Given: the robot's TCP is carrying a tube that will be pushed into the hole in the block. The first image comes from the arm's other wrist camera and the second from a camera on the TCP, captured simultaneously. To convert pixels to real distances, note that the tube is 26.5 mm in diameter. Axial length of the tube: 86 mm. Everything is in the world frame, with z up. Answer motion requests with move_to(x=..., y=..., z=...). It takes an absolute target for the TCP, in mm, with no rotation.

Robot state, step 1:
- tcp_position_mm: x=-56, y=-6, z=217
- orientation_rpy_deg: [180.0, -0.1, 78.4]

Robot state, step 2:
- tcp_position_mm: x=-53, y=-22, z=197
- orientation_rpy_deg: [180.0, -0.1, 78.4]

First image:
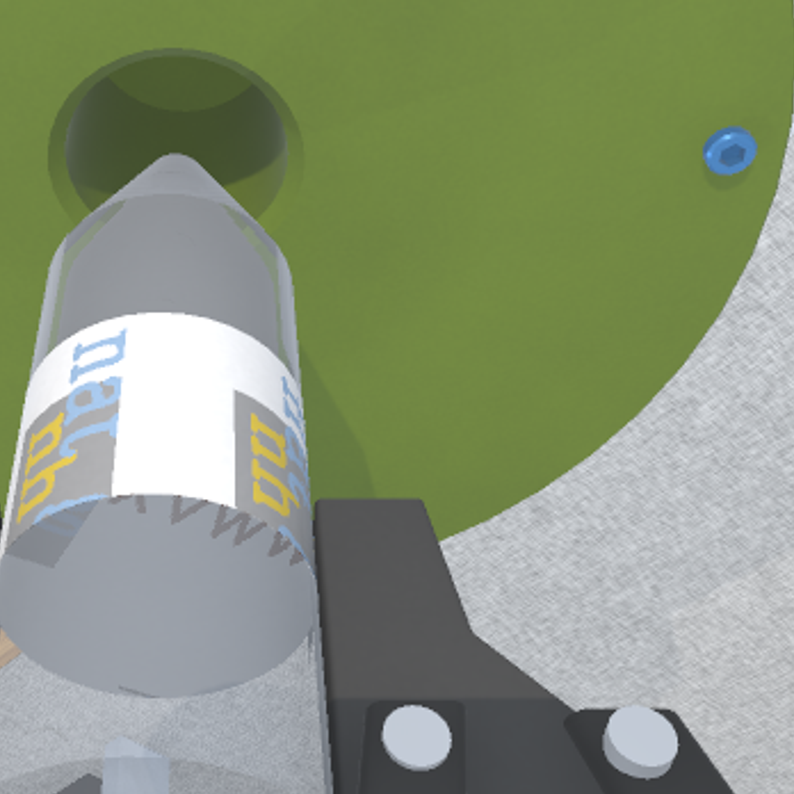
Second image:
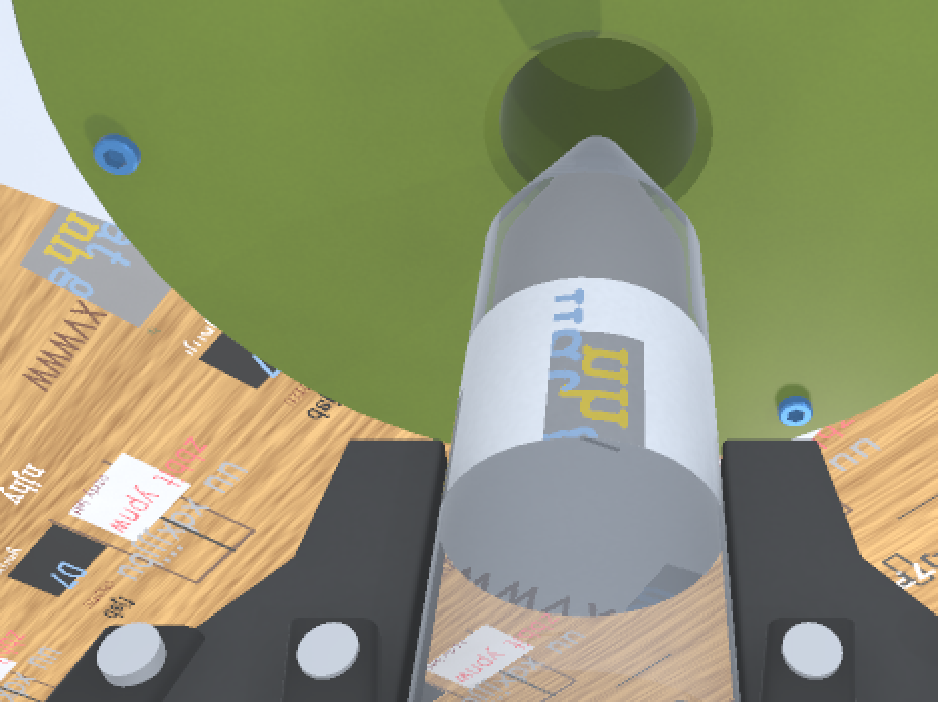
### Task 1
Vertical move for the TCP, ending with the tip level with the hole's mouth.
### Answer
move_to(x=-53, y=-22, z=193)
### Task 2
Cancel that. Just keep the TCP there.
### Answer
move_to(x=-53, y=-22, z=197)
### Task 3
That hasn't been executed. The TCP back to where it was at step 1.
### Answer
move_to(x=-56, y=-6, z=217)
